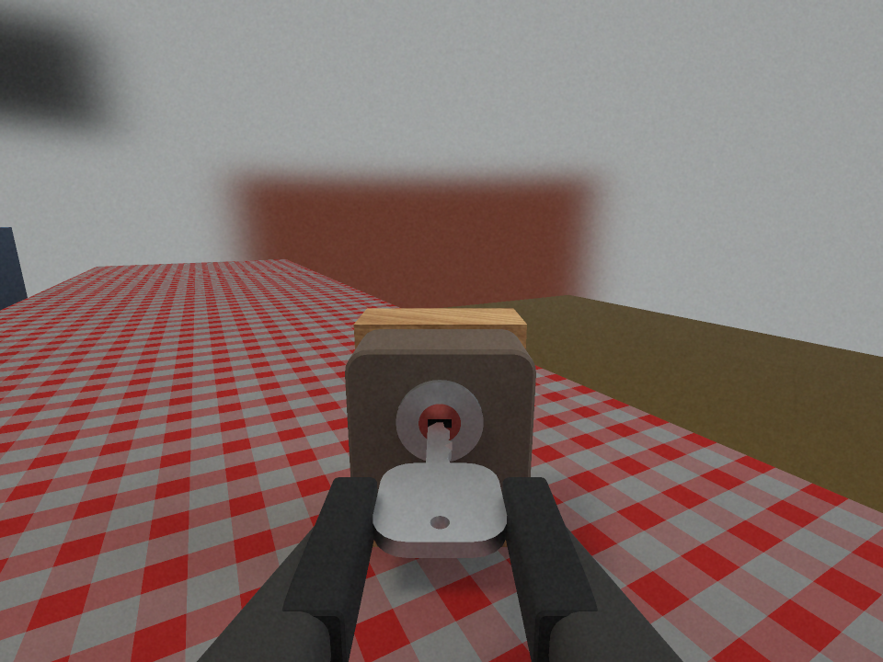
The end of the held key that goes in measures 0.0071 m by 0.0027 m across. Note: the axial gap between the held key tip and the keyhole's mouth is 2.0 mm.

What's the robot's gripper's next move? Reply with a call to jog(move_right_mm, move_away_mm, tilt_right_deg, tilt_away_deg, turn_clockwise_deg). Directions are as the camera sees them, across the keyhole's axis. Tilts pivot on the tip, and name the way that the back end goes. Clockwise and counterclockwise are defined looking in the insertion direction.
jog(0.0, 0.0, 0, -1, 0)
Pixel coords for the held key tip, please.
[439, 426]
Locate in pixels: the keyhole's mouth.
[439, 423]
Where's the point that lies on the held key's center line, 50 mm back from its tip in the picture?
[440, 544]
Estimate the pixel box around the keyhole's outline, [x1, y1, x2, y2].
[427, 419, 451, 427]
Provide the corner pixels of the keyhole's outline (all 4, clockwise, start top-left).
[427, 419], [451, 419], [451, 427], [427, 427]
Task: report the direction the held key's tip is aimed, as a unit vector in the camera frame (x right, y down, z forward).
[0.00, -0.25, 0.97]
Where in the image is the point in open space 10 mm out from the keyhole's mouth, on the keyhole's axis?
[439, 439]
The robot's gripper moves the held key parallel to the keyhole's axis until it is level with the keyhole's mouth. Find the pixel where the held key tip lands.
[439, 423]
